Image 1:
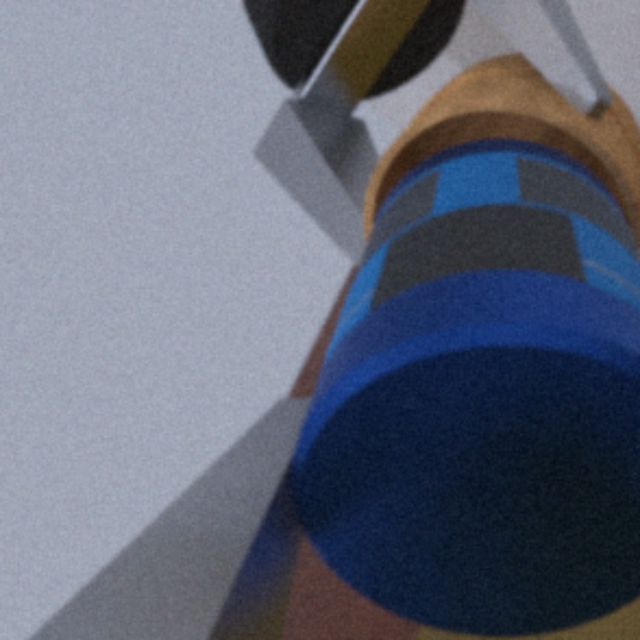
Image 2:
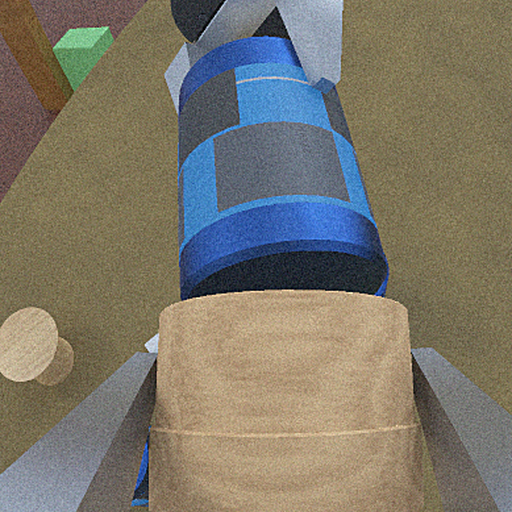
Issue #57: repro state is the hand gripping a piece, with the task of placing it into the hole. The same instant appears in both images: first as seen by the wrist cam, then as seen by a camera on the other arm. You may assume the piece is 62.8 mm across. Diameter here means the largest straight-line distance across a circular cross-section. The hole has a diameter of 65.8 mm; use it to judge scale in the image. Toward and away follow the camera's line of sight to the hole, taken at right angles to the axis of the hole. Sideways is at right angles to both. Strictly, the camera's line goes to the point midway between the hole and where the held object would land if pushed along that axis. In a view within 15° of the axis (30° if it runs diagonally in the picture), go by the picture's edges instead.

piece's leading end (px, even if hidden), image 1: (500, 261)
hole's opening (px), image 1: (498, 238)
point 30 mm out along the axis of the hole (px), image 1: (473, 294)
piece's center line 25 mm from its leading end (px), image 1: (501, 311)
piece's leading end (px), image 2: (286, 298)
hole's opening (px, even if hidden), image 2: (283, 321)
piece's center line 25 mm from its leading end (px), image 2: (275, 227)
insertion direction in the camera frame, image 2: [0.01, 0.91, -0.42]
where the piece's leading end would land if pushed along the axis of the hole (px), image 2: (286, 323)
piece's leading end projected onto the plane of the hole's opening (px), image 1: (505, 248)
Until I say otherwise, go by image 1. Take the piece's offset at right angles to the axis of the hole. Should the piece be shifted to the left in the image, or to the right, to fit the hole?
It should be shifted to the left.
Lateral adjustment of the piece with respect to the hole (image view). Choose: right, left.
Left
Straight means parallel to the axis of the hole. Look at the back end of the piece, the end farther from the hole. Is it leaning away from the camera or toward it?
Toward it
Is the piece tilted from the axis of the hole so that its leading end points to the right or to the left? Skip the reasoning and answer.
left
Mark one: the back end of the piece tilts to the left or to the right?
right
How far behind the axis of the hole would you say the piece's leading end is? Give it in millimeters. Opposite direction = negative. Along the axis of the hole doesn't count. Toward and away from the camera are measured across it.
1.6
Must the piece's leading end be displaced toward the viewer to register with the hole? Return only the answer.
yes
